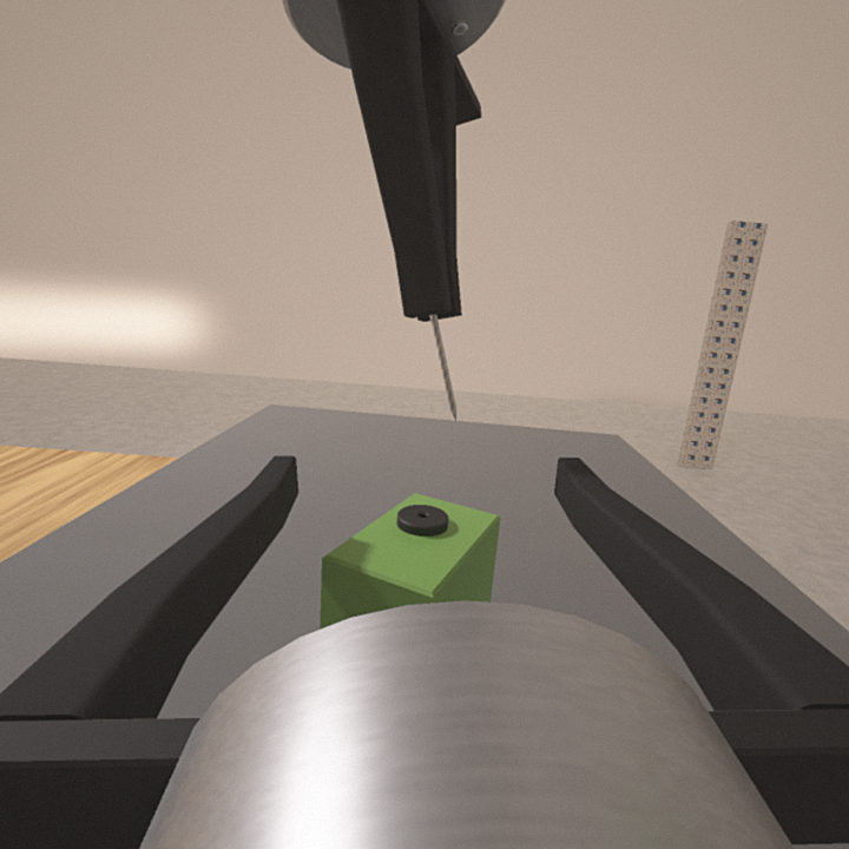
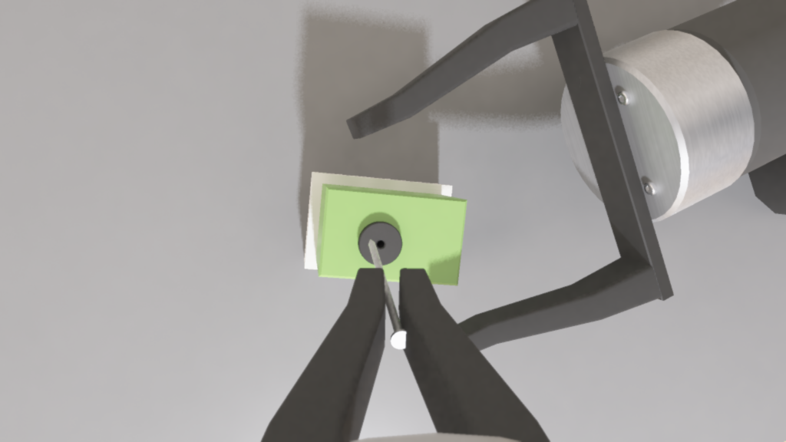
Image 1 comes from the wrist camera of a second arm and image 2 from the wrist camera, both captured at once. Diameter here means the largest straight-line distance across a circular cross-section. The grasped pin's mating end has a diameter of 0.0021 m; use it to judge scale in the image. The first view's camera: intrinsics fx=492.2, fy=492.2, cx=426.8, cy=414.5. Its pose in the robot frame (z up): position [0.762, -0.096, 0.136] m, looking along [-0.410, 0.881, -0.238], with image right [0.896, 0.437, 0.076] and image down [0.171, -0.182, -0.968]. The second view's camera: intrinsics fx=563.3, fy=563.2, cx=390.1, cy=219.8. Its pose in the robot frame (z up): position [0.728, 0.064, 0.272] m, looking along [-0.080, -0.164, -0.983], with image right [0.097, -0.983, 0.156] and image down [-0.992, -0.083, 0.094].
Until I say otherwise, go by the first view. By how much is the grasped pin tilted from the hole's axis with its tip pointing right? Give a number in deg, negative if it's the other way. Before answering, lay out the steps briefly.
Tip at (455, 420)
30 mm back along its center line: (435, 324)
If it were straight, that would be at (465, 322)
The difference has a component of 29.6 px left
At about 3.36 px/mm, that's 29.6 / 3.36 = 8.8 mm
Its rear end leans asin(8.8 / 30) = 17° that way, so its tip points right
Answer: 17
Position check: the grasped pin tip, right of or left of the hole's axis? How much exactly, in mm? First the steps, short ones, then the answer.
Tip at (455, 420), hole at (423, 514)
Gap along the axis ≈ 29.9 mm
Pushed straight in, it lands at (447, 509)
Its miss has a component of 23.9 px right
Scale that way ≈ 3.14 px/mm
Offset = 23.9 / 3.14 = 7.6 mm
Answer: right, 7.6 mm
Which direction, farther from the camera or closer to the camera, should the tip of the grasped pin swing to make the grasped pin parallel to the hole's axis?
farther
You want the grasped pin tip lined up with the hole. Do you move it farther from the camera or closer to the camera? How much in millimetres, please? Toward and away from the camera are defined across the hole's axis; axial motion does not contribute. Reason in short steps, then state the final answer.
Tip at (455, 420), hole at (423, 514)
Gap along the axis ≈ 29.9 mm
Pushed straight in, it lands at (447, 509)
Its miss has a component of 7.3 px farther from the camera
Scale that way ≈ 1.34 px/mm
Offset = 7.3 / 1.34 = 5.4 mm
Answer: closer, 5.4 mm
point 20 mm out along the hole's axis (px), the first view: (428, 454)
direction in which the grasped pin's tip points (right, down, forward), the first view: [0.22, 0.97, 0.14]
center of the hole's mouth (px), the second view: (380, 244)
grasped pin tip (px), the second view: (370, 239)
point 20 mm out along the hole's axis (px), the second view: (389, 252)
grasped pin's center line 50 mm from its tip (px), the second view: (398, 331)
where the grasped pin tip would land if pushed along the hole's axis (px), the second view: (360, 229)
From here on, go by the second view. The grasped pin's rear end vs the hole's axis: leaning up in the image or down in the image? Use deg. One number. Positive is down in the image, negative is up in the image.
18
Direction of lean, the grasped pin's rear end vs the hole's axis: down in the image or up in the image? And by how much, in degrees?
down, 18 deg
